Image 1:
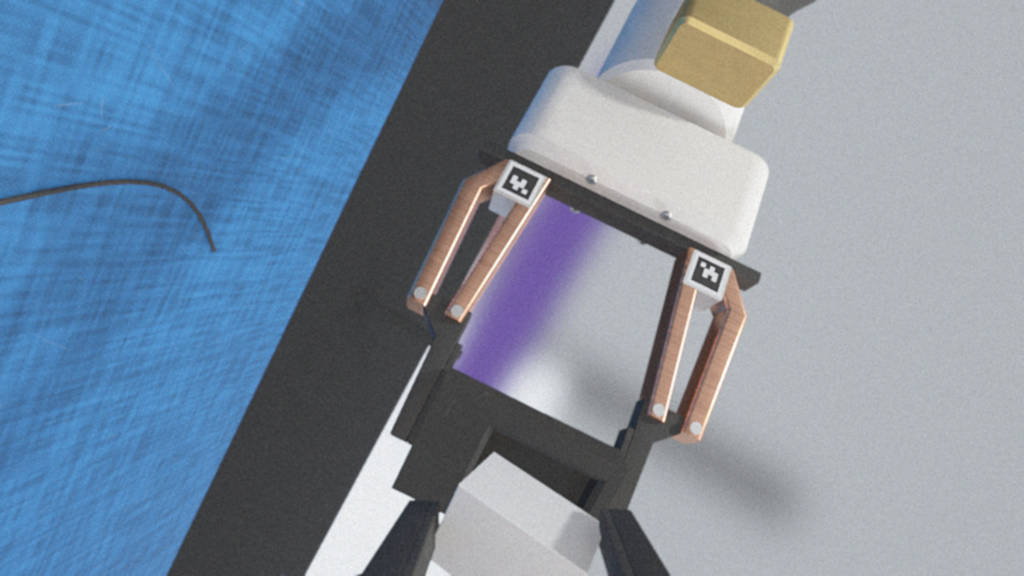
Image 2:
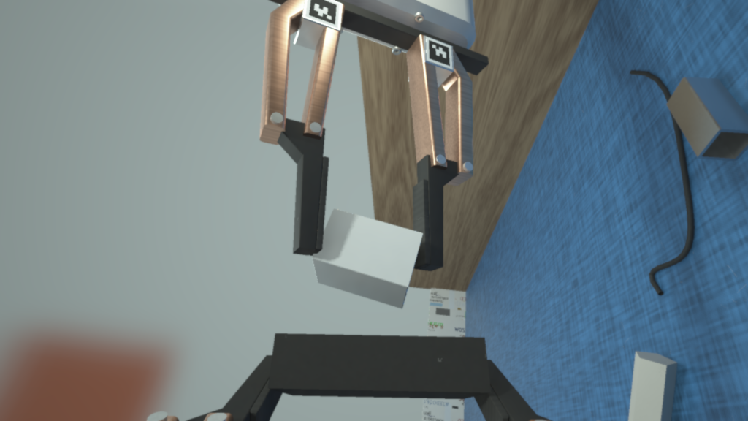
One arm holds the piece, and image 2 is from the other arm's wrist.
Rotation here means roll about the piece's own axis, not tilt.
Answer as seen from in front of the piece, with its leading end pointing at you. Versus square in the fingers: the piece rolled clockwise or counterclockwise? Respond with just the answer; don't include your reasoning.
counterclockwise

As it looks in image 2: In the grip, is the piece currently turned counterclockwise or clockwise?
counterclockwise

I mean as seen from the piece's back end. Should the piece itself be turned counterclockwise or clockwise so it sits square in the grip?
counterclockwise

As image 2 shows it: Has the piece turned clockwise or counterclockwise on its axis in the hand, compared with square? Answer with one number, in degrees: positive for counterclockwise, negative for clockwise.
24
